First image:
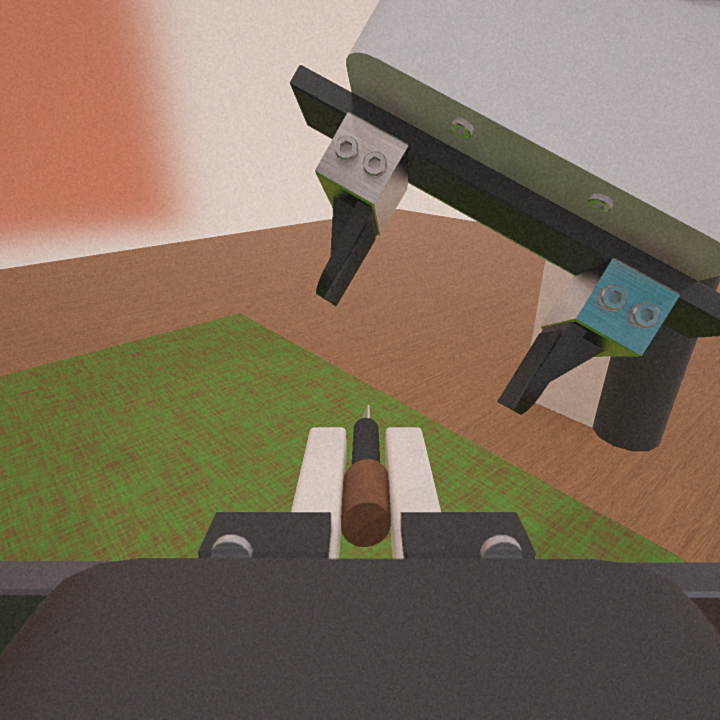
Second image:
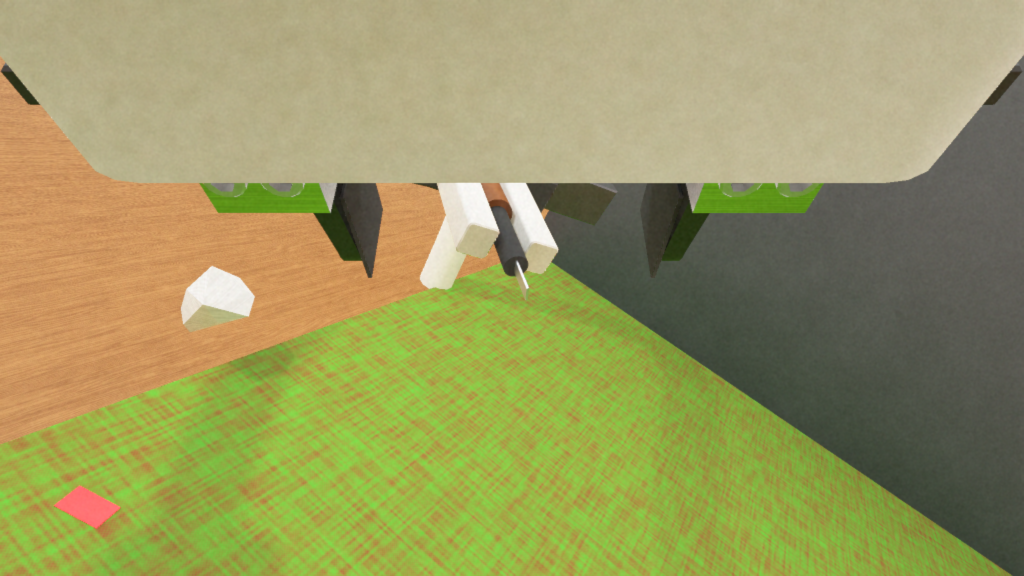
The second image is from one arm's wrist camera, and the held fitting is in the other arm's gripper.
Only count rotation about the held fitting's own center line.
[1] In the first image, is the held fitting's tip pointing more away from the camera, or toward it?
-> away
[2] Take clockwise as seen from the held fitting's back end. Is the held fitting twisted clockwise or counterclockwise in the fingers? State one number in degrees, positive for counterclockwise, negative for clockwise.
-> -24
